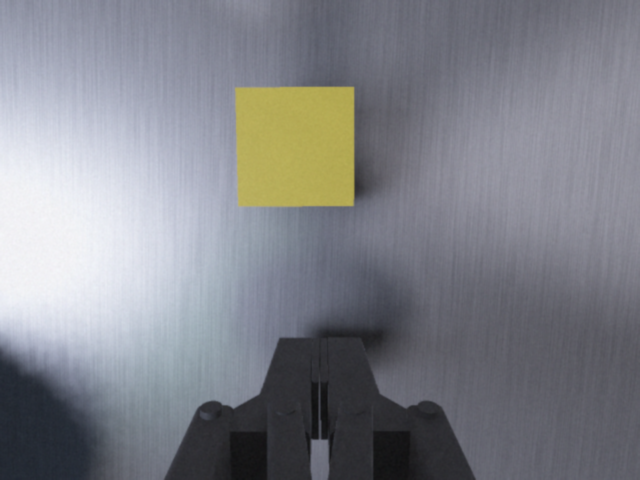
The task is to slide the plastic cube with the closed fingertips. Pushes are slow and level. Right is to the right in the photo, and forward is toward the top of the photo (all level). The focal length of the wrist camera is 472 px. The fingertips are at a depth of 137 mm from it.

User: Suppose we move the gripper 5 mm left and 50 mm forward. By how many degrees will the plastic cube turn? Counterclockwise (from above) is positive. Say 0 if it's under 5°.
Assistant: 0

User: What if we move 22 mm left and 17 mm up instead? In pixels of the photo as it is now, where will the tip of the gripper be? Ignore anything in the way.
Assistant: (232, 388)

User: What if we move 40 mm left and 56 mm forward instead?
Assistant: (174, 170)

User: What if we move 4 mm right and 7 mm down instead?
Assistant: (332, 354)
